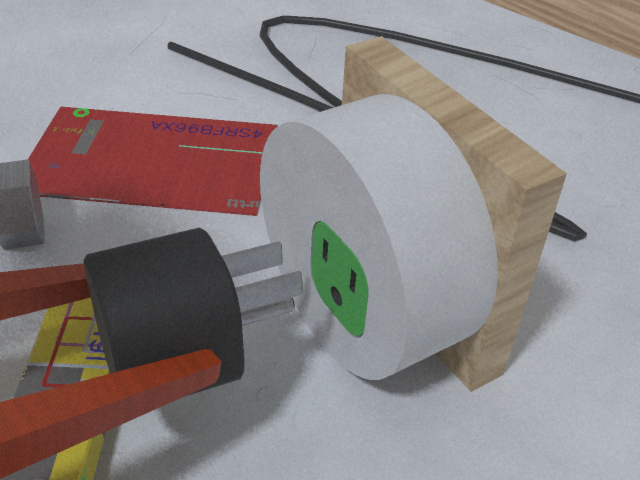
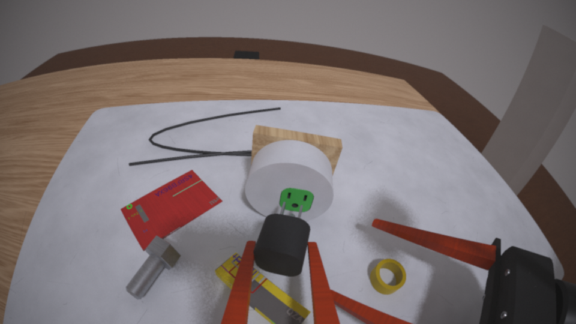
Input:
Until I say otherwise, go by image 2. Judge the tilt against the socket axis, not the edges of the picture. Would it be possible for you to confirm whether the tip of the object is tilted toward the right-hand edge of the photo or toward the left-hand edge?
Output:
It is tilted toward the right-hand edge.
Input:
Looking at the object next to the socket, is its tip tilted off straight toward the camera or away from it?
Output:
Its tip is tilted off away from the camera.
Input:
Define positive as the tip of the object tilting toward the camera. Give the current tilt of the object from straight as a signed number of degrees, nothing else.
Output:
-2
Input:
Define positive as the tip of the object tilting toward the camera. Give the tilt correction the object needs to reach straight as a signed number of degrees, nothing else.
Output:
2
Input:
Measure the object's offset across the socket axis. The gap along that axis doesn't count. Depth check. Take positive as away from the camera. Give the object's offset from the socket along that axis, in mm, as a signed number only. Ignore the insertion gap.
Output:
-3.2
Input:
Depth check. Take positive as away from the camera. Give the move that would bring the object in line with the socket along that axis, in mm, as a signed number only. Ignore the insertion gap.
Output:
+3.2
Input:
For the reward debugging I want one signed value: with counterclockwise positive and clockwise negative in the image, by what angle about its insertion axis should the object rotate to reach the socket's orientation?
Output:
-6°
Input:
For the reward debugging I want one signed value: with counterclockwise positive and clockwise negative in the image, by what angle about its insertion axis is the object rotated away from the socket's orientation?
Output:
6°
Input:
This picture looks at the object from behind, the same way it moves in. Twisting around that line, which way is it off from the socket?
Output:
Counterclockwise.
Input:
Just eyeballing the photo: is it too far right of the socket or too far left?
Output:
It's too far left.
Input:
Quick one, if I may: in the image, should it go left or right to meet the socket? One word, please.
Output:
right
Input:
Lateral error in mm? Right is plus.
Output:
-1.9 mm
